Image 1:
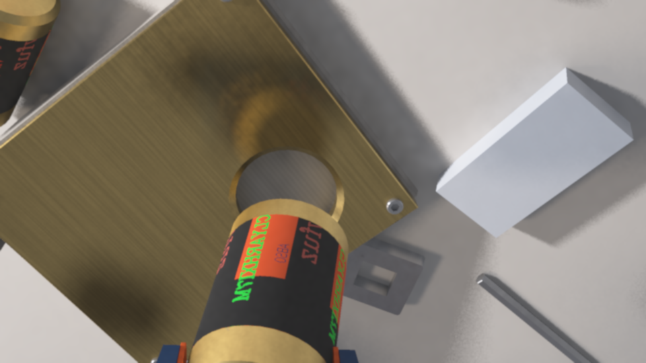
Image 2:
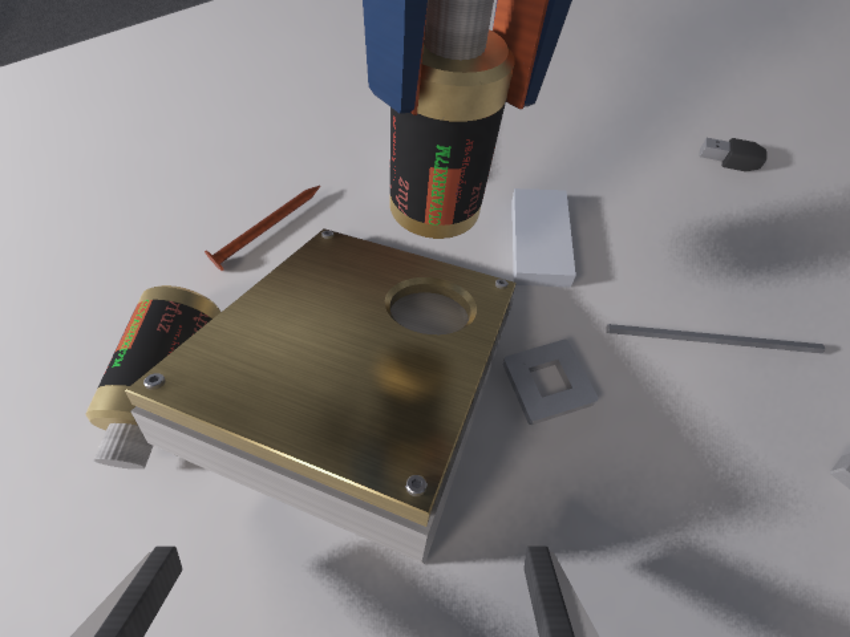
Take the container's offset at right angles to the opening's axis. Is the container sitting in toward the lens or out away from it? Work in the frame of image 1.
in
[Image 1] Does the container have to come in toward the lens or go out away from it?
out
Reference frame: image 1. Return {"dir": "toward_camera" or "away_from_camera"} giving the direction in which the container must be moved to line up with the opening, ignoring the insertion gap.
{"dir": "away_from_camera"}
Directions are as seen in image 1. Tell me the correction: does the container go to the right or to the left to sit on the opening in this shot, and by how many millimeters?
To the left, 0.8 millimeters
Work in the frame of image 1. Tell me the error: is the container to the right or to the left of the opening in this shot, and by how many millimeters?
To the right, 0.8 millimeters
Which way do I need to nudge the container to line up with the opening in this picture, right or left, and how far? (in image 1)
Left, 0.8 mm
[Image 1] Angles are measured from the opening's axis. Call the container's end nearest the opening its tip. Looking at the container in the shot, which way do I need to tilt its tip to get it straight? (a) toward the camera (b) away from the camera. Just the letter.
b
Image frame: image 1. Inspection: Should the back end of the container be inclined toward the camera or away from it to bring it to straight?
The back end should be inclined 13° toward the camera.
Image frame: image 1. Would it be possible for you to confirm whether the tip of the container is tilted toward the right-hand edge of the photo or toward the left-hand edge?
It is tilted toward the right-hand edge.
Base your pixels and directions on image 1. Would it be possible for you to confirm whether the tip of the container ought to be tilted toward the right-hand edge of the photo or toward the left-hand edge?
It ought to be tilted toward the left-hand edge.
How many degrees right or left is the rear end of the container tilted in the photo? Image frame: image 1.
9° left.
